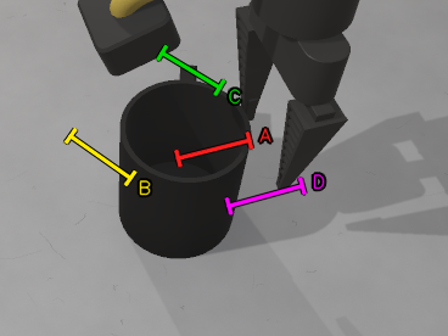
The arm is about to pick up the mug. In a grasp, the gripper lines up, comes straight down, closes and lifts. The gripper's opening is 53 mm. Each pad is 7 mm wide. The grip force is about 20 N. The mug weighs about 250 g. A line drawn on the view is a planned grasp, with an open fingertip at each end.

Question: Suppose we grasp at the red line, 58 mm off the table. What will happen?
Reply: It's held firmly, and lifts cleanly.
